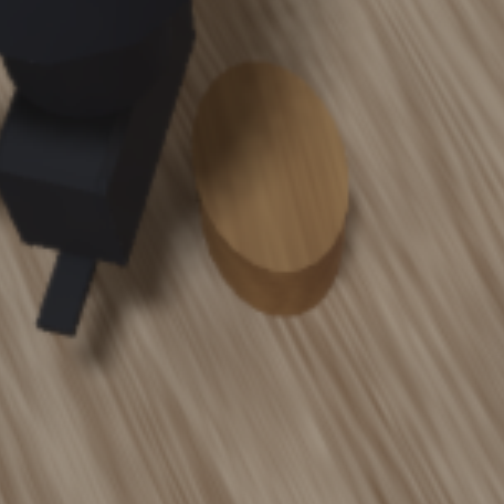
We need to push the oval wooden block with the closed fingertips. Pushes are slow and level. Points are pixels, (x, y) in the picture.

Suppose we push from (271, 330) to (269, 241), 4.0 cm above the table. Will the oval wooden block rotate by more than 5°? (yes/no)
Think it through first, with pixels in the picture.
In the picture, it goes mostly up.
The center of mass is at (270, 191). Projected to the push's height, it's at (270, 169).
The push's line passes through the center of mass.
Pushing up, through the center of mass, slides it with almost no turn.
Answer: no
